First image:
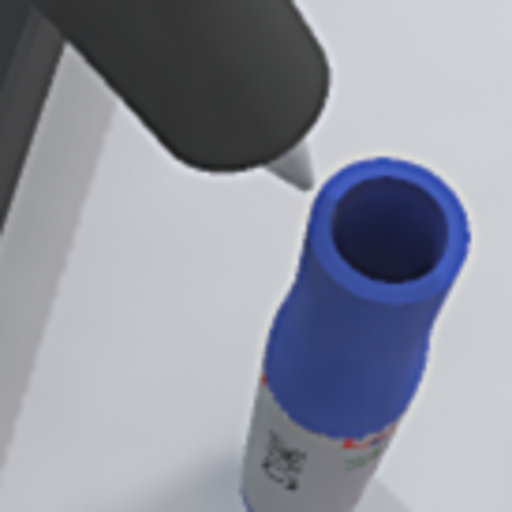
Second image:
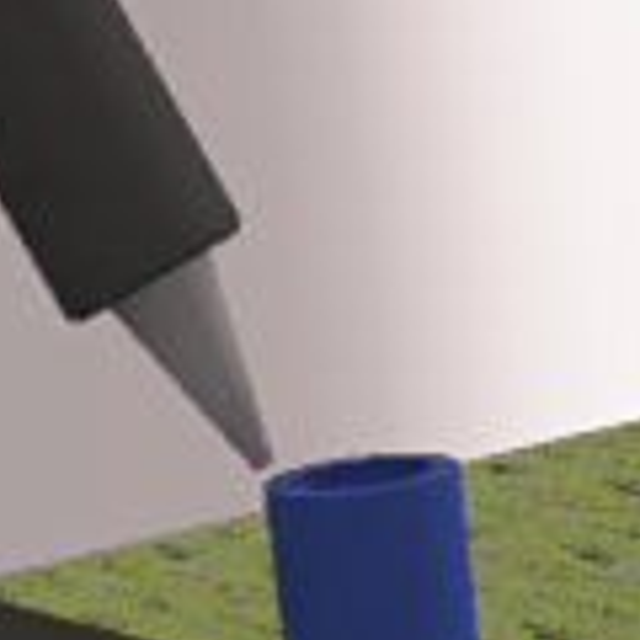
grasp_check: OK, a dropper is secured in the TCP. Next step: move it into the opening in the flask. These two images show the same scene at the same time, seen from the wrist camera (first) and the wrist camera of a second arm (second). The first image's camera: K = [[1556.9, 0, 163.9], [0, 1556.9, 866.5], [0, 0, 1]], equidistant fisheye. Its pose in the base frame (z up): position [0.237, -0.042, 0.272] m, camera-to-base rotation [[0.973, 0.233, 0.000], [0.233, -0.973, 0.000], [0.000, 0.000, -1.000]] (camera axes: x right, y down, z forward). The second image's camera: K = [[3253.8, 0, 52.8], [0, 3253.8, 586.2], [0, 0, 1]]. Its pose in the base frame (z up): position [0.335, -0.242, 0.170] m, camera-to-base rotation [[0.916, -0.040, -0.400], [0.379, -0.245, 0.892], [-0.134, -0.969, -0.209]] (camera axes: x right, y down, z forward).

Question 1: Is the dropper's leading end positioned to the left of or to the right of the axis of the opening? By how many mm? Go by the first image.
Left, 10.0 mm

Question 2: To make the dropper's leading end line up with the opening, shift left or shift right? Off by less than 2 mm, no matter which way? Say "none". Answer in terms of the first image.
Right

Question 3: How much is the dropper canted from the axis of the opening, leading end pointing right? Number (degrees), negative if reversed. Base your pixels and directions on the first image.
23

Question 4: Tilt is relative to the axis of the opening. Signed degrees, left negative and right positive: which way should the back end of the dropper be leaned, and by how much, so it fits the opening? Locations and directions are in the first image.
+23°

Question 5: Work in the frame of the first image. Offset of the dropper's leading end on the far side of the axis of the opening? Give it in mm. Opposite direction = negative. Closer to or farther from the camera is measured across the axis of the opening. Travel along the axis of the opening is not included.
2.4

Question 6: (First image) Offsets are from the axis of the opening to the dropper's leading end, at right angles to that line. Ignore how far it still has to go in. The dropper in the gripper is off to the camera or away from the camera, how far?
Away from the camera, 2.4 mm.

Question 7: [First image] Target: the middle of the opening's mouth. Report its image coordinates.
(390,229)

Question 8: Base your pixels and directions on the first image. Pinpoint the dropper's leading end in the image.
(306,183)

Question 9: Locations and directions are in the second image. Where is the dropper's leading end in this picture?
(265,466)

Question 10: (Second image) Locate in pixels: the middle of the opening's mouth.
(360,473)

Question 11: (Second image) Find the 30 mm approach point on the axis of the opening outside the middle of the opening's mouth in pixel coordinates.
(321,137)

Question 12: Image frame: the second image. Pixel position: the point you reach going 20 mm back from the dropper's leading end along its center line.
(156,275)

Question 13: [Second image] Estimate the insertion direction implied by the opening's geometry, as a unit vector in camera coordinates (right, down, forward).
[0.13, 0.97, 0.21]

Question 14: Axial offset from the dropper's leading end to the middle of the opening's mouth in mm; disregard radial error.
0.6 mm

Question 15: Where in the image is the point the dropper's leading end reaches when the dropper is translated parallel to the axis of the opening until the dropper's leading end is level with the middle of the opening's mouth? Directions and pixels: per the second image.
(266,472)

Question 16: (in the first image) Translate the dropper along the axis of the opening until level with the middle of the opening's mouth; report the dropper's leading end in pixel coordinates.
(306,185)

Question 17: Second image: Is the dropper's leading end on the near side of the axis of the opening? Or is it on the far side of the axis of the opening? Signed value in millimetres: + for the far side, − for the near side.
5.9

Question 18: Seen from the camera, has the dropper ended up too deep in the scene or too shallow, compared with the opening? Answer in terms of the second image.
Too deep
